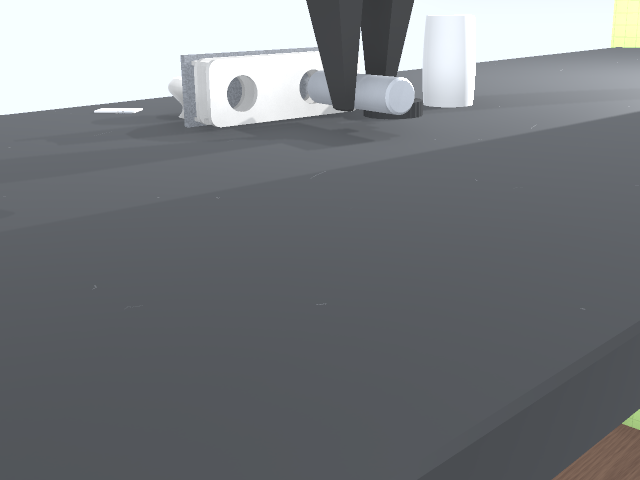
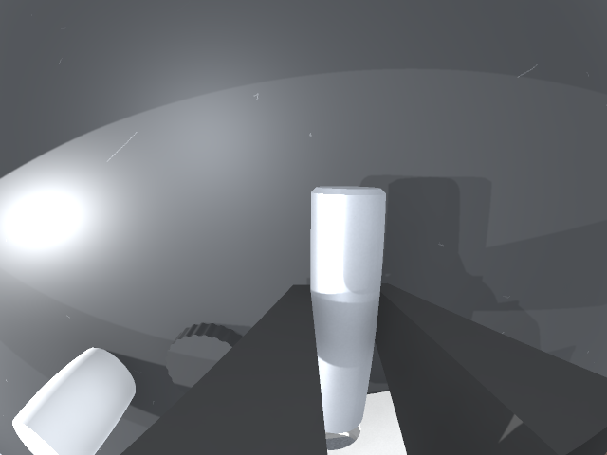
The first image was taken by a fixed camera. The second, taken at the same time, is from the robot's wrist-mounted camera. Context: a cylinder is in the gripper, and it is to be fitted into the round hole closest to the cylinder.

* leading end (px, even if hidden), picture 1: [320, 86]
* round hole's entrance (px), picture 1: [313, 86]
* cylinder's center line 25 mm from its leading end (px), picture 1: [338, 89]
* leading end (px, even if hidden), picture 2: [335, 416]
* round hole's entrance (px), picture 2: [333, 429]
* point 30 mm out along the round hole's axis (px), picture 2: [329, 386]
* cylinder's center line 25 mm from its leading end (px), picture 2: [339, 377]
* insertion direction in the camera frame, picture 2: [0.11, 0.98, 0.17]
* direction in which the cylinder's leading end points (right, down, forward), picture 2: [0.00, 0.98, 0.18]
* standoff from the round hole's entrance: 11 mm
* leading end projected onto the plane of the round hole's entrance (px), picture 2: [336, 430]
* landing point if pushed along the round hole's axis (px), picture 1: [311, 85]

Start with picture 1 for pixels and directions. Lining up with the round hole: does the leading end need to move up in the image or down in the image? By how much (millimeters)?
1 mm down

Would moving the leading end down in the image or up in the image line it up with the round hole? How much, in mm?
1 mm down

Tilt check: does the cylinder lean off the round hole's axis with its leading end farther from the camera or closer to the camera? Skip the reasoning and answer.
farther

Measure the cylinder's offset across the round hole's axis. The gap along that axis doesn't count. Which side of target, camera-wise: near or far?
Near.
